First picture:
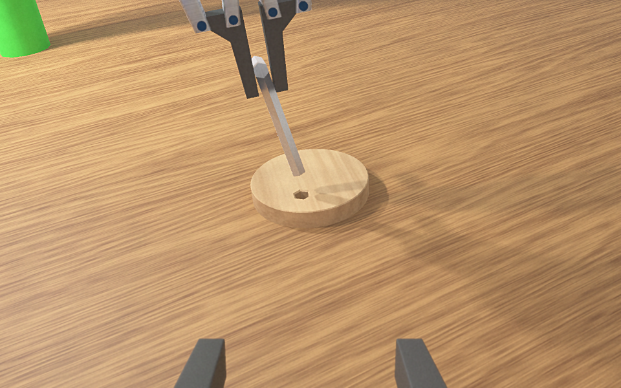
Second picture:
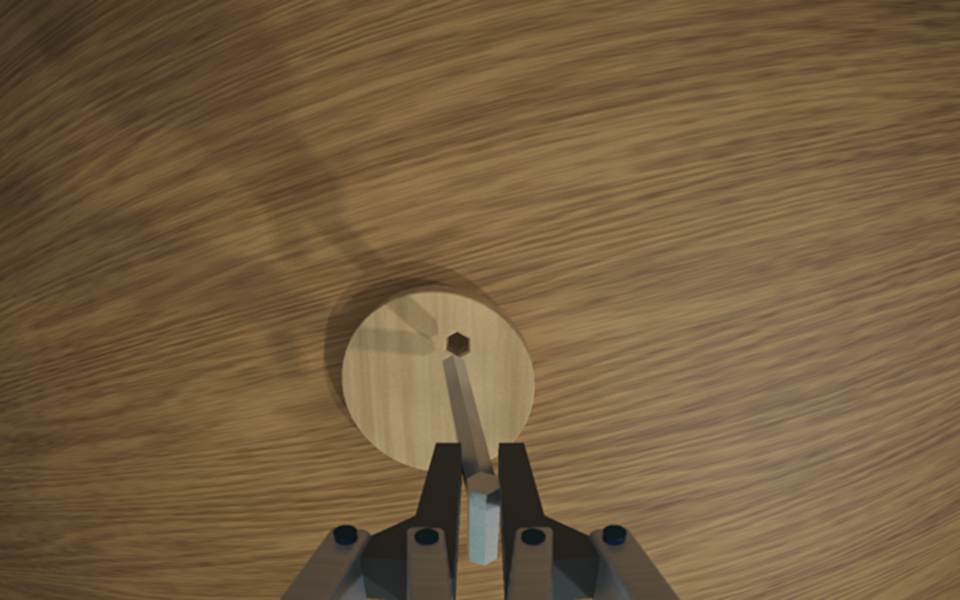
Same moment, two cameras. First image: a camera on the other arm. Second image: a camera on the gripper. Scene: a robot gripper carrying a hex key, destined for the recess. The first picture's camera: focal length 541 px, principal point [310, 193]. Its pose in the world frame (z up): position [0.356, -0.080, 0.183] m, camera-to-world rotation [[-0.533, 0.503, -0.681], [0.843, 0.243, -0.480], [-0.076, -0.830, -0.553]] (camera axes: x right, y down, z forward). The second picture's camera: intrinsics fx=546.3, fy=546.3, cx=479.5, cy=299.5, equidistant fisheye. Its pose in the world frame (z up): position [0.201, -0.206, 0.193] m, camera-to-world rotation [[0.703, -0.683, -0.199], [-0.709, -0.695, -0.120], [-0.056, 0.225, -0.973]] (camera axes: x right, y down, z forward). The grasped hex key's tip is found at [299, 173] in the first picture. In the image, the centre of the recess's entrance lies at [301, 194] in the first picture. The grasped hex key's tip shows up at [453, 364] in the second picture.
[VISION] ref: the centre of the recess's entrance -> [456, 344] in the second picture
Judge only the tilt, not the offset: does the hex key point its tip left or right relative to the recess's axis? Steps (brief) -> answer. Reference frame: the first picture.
Tip at [299, 173]
50 mm back along its center line: [268, 91]
If it were straight, that would be at [290, 91]
The difference has a component of 22.3 px left
At about 1.91 px/mm, that's 22.3 / 1.91 = 11.7 mm
Its back end leans asin(11.7 / 50) = 14° that way, so its tip points right
So: right

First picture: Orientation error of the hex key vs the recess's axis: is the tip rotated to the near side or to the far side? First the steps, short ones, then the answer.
If it were straight, the hex key would be seen about 59° from end-on
It's seen about 68° from end-on
Its back end leans 68 - 59 = 9° to the far side, so its tip points to the near side
So: near side

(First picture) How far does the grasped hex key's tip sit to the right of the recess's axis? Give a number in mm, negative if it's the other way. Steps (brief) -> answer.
Tip at [299, 173], recess at [301, 194]
Gap along the axis ≈ 12.3 mm
Pushed straight in, it lands at [301, 191]
Its miss has a component of 0.6 px left
Scale that way ≈ 1.73 px/mm
Offset = 0.6 / 1.73 = 0.3 mm
So: -0.3

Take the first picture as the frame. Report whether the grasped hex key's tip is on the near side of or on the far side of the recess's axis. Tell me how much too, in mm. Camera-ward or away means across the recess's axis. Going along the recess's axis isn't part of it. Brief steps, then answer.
The first picture: tip at [299, 173], recess at [301, 194]
The second picture: tip at [453, 364], recess at [456, 344]
Let g be the gap along the axis, d the offset away from the first picture's camera, and s the offset to the right in the first picture
s ≈ -0.4 mm
In the first picture it looks 11.9 mm out along the axis: 0.83 g + 0.55 d = 11.9
In the second picture it looks 6.7 mm out along the axis: 0.32 g + 0.94 d + 0.15 s = 6.7
Solving: g = 12.4 mm, d = 3.0 mm
So: 3.0 mm to the far side
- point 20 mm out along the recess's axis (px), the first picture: [298, 164]
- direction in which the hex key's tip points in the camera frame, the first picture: [0.32, 0.86, 0.41]
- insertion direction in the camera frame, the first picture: [0.08, 0.83, 0.55]
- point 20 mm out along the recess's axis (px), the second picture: [450, 363]
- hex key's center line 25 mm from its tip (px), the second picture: [462, 407]
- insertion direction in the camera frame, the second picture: [0.06, -0.23, 0.97]
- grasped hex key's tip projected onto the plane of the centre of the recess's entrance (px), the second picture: [456, 353]

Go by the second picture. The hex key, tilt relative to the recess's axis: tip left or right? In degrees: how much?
15° left

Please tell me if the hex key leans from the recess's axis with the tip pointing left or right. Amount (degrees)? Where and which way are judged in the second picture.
15° left
